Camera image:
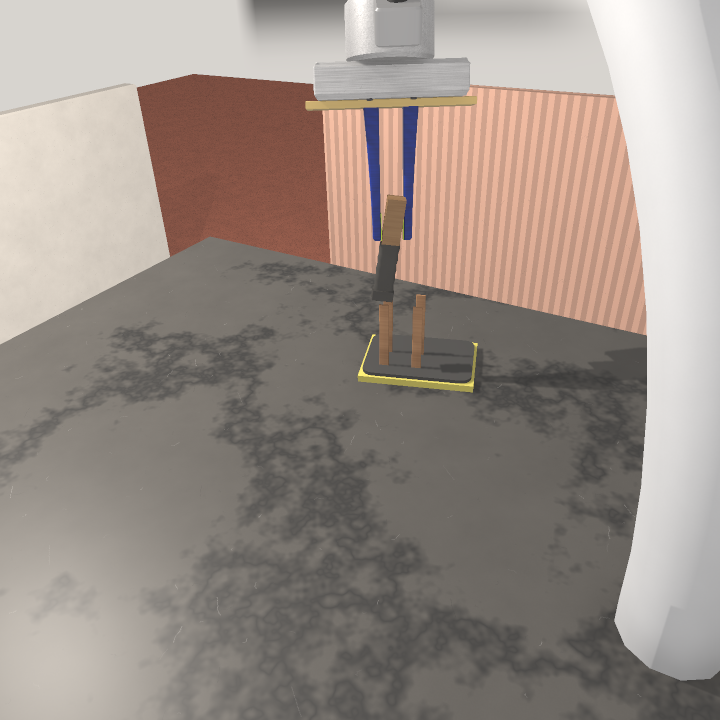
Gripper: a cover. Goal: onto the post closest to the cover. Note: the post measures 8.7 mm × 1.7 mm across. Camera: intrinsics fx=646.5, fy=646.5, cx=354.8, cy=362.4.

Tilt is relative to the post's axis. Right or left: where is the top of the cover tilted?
right
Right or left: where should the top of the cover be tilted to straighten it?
left
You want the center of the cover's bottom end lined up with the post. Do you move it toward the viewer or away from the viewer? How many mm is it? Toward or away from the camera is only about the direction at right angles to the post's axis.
2.2 mm toward
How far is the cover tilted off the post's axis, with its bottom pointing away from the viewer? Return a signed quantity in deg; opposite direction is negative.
-1
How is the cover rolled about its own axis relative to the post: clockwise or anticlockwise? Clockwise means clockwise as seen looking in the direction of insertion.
Anticlockwise
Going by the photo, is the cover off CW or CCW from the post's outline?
It's off 13° CCW.
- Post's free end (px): [383, 304]
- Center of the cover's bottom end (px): [381, 298]
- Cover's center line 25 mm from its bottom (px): [385, 272]
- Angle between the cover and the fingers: 17 degrees
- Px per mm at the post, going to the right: 1.1
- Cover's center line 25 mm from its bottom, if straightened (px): [381, 272]
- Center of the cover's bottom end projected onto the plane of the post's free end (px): [381, 303]
